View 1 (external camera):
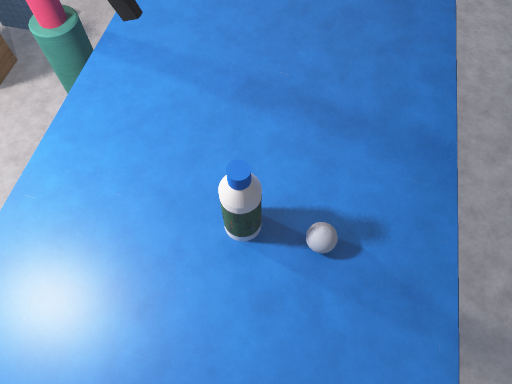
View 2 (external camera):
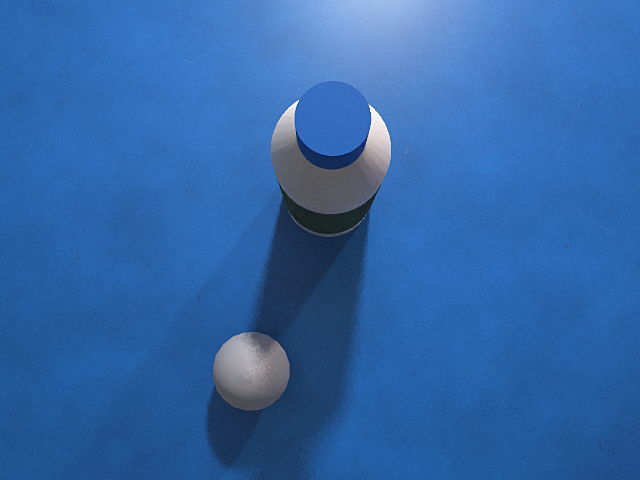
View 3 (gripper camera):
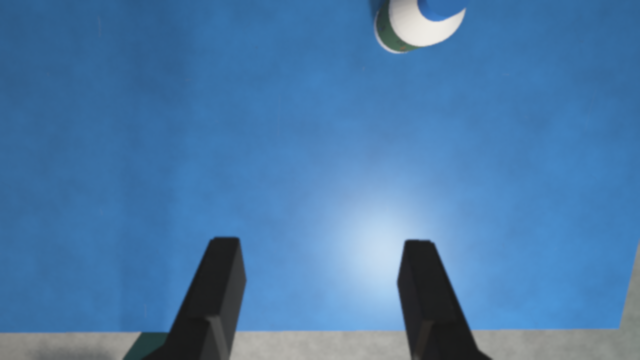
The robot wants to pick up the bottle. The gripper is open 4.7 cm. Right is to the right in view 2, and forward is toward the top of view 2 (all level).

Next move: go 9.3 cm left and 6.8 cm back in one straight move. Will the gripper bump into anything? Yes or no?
No
